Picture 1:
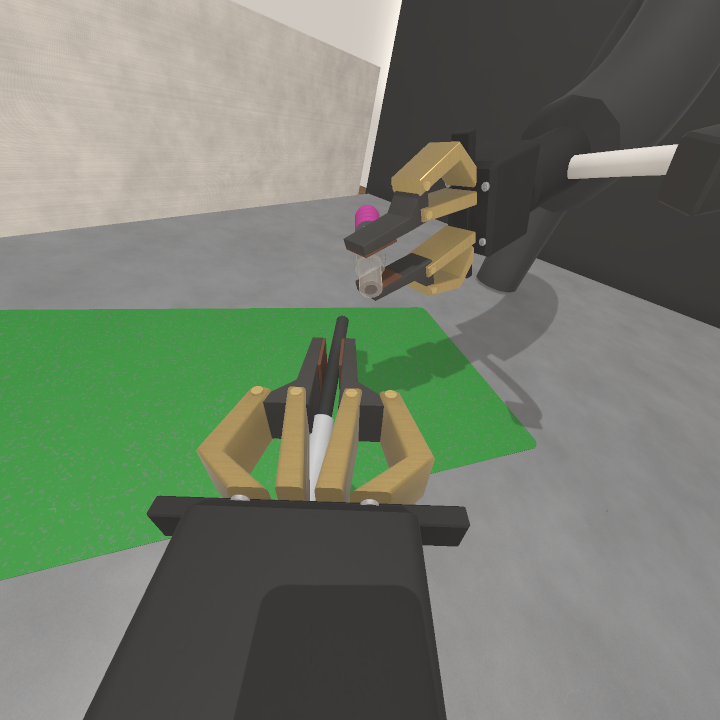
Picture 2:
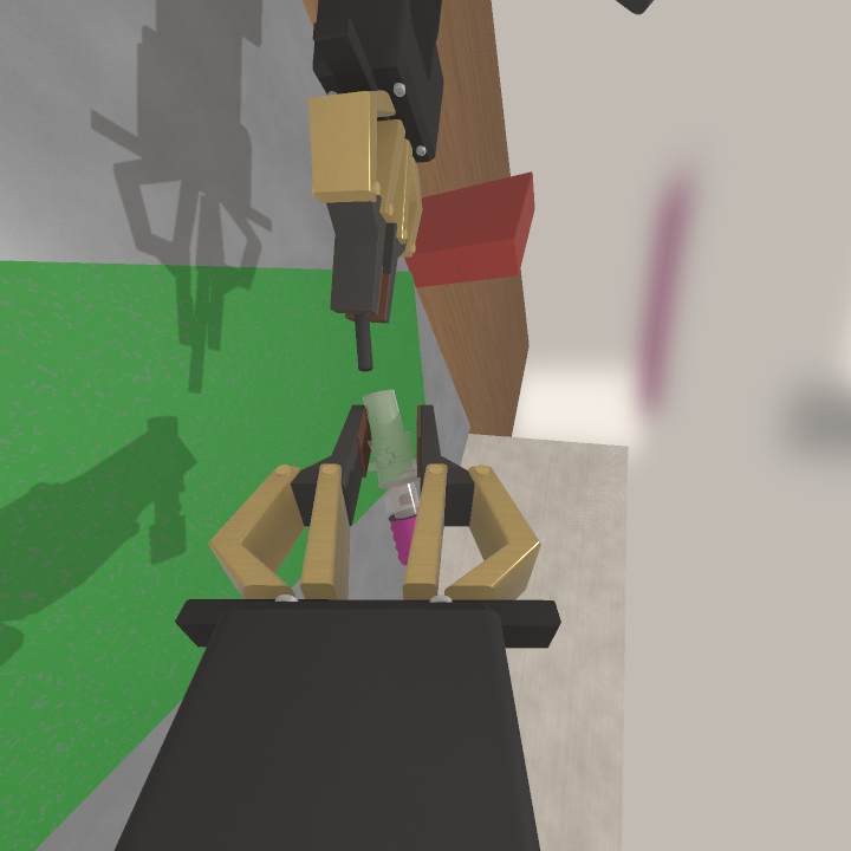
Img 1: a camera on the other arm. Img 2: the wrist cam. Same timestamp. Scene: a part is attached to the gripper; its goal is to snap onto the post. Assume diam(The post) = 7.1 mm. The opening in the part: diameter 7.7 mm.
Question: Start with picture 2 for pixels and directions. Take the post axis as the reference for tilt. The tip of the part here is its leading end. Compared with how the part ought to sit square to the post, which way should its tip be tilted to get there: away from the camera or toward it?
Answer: Away from the camera
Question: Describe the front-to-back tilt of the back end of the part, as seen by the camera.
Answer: Leaning away from the camera
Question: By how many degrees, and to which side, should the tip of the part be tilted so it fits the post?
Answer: 9° to the right
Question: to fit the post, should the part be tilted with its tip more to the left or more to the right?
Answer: right
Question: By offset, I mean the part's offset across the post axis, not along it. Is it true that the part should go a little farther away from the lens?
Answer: Yes
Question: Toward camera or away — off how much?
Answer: 18.1 mm toward the camera.
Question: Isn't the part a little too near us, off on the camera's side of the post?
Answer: Yes
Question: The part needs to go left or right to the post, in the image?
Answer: Left
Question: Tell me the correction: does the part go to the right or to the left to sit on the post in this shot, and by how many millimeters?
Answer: To the left, 4.8 millimeters
